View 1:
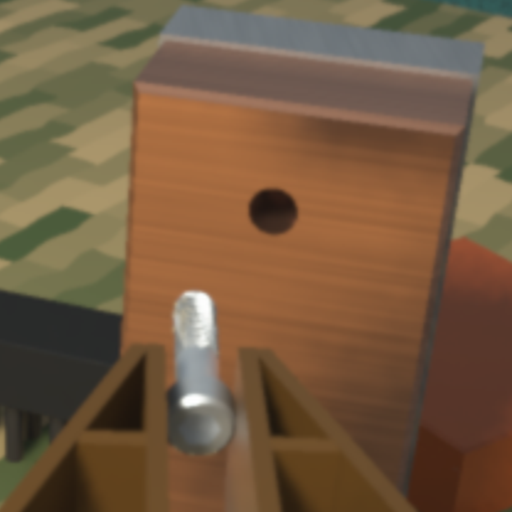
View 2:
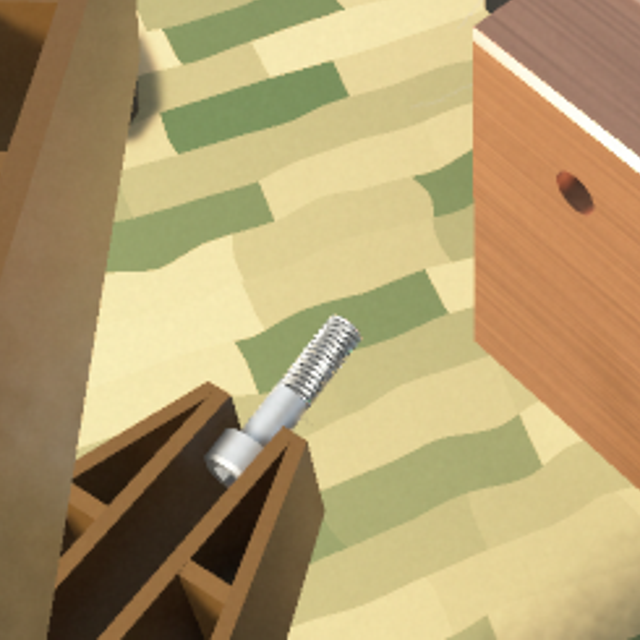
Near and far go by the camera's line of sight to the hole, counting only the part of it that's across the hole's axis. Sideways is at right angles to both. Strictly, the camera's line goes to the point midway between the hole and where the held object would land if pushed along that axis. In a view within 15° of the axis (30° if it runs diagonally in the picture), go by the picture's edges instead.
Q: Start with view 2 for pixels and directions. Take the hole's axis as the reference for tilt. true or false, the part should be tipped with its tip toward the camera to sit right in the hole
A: true

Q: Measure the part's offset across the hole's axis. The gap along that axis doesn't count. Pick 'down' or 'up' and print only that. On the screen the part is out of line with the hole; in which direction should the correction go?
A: down

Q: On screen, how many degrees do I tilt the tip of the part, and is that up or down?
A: 13.8°, down
